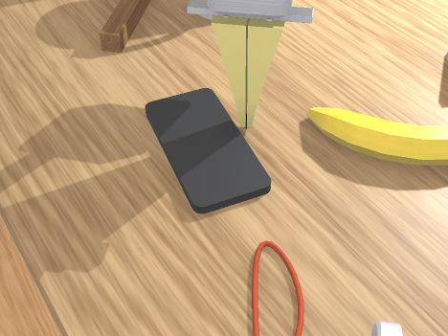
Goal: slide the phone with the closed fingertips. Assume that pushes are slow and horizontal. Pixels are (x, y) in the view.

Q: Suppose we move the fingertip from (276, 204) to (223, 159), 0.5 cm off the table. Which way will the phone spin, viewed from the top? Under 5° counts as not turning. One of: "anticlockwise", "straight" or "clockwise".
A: straight
